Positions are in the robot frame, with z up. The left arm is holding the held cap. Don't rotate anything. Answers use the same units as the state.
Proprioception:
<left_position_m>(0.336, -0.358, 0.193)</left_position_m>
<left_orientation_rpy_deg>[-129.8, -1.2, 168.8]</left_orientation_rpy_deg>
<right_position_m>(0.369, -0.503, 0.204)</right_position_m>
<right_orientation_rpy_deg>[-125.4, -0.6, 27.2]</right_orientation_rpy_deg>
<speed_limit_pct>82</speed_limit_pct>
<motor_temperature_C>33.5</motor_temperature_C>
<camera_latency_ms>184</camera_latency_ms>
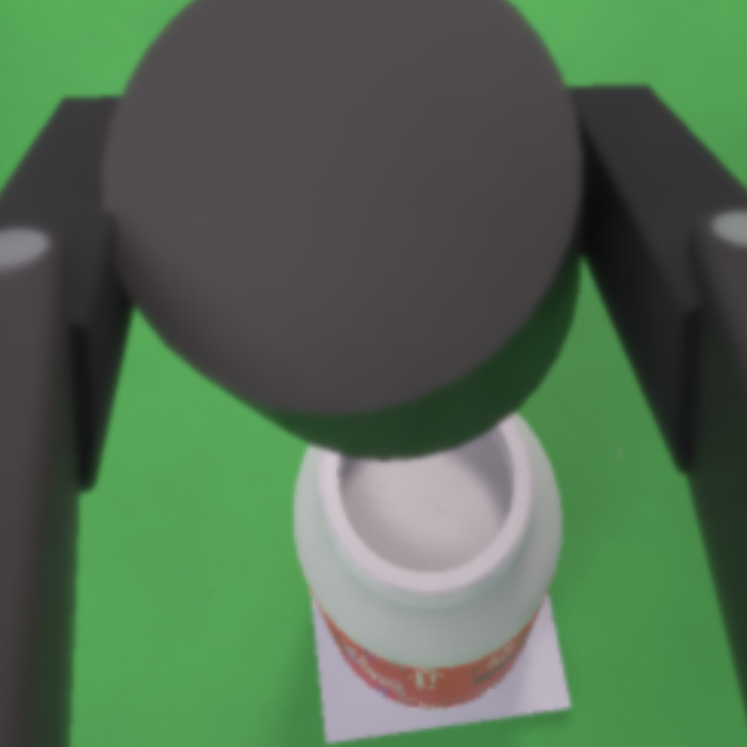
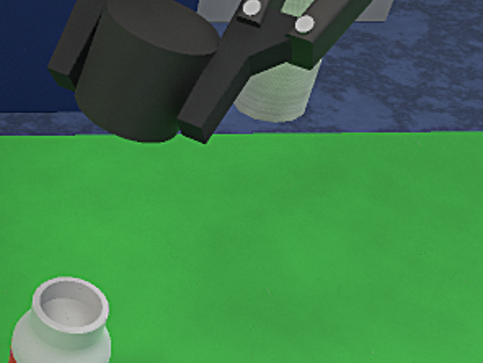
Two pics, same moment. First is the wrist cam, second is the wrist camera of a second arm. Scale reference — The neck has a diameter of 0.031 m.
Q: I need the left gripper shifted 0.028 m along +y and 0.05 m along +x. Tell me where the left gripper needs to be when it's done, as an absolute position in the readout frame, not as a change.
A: (0.386, -0.330, 0.193)
